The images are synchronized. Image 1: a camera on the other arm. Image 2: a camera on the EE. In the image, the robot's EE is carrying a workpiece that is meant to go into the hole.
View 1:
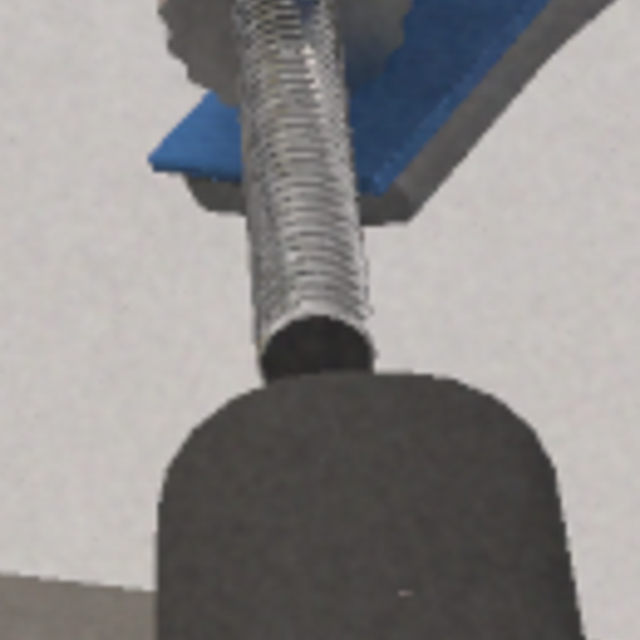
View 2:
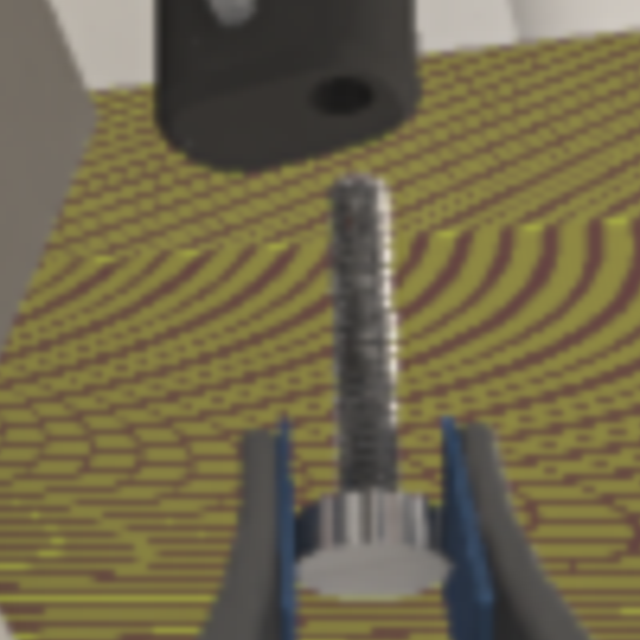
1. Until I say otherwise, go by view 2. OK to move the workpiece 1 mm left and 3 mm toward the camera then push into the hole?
Yes. It's already straight, so go ahead.
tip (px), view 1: [316, 361]
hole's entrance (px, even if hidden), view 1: [402, 470]
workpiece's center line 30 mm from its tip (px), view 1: [289, 55]
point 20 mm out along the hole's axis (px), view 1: [376, 235]
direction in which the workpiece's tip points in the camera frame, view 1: [0.09, 0.52, -0.85]
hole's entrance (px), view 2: [341, 96]
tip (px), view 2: [356, 189]
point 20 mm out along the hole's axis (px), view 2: [349, 269]
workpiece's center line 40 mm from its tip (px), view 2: [371, 568]
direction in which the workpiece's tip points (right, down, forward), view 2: [0.01, -0.88, 0.47]
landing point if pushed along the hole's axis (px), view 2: [353, 115]
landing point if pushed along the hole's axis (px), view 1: [325, 472]
